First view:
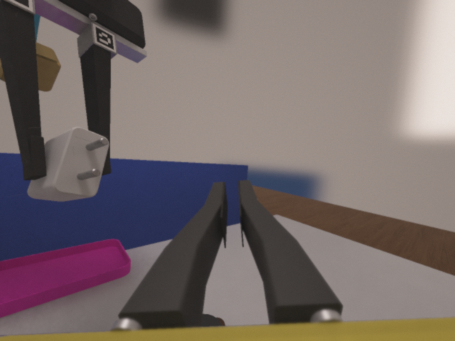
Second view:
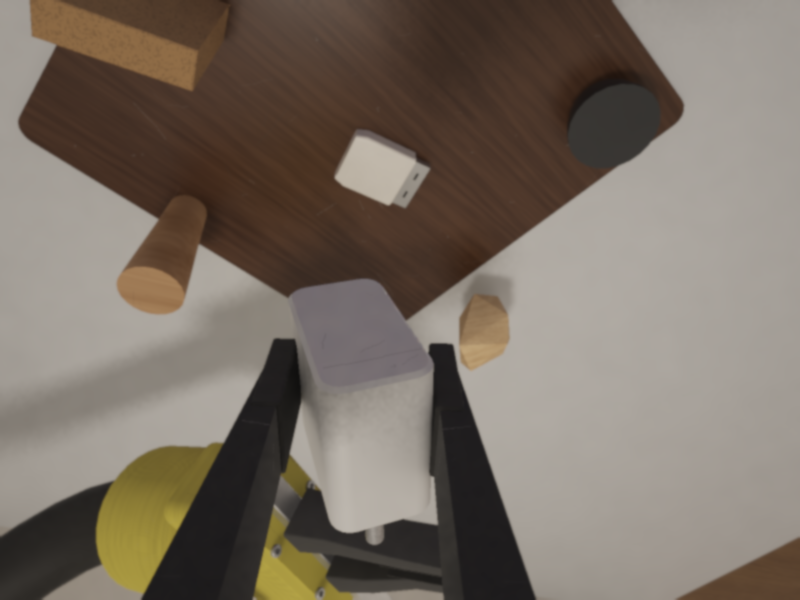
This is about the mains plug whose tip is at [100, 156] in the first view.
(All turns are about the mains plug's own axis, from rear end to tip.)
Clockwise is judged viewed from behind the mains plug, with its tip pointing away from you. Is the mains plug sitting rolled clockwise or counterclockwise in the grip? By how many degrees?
Counterclockwise, 18°
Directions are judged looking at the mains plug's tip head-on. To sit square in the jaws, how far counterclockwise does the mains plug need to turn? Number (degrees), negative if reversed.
+18
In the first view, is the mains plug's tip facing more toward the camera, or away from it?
Toward
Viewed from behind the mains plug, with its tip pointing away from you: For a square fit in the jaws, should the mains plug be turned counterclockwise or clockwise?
Clockwise
